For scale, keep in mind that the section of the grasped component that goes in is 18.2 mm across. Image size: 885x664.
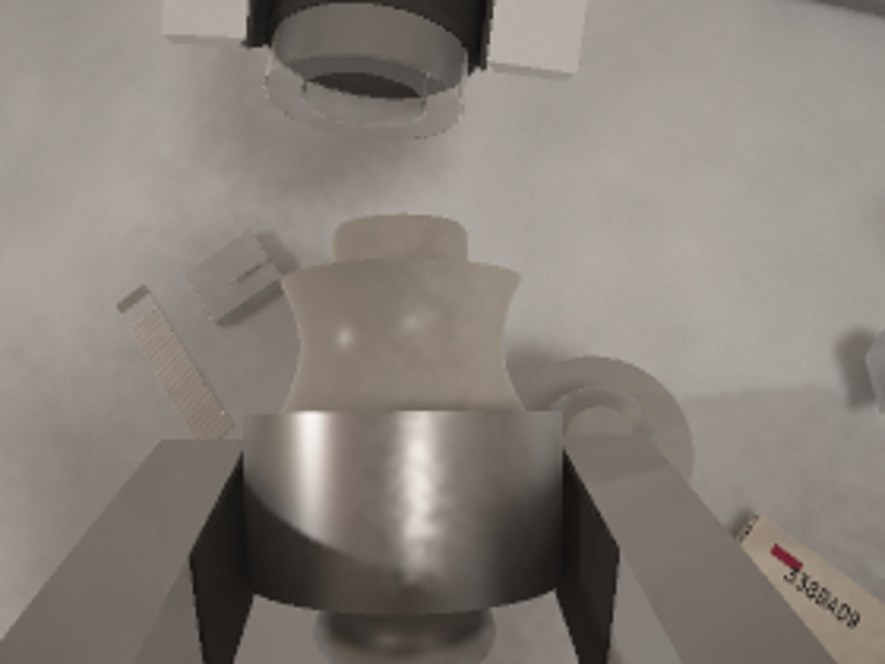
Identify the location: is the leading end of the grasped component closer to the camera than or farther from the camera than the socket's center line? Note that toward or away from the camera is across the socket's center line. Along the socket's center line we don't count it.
closer
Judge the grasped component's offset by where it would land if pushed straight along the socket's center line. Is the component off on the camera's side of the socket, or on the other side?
the camera's side
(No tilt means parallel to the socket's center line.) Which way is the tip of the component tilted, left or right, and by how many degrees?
Left, 8 degrees
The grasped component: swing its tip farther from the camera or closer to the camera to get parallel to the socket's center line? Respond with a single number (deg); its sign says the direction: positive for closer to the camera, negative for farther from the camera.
-3
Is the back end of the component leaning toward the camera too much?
No
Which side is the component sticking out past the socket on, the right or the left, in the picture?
right
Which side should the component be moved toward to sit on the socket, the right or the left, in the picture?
left
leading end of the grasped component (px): (399, 230)
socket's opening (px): (363, 102)
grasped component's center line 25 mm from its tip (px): (402, 416)
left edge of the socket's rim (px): (301, 94)
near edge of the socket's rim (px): (365, 74)
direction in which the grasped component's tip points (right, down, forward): [-0.01, -1.00, 0.07]
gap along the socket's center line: 21 mm
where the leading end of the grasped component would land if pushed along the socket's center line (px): (417, 92)
